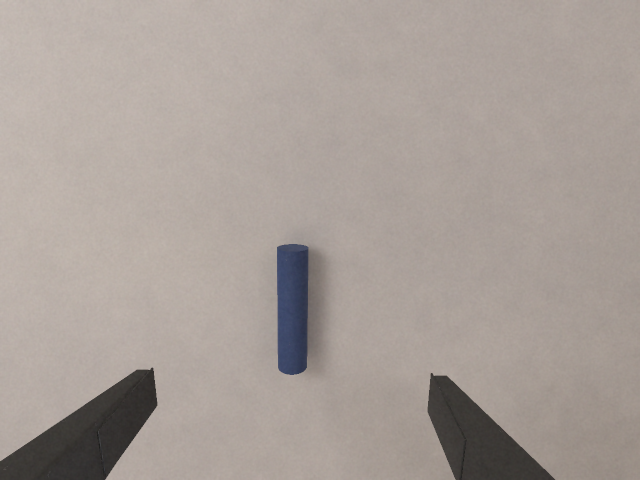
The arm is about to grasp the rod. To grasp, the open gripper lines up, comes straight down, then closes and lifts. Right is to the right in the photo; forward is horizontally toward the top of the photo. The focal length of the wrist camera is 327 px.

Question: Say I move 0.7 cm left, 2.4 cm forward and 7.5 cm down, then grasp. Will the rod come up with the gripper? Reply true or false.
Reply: true
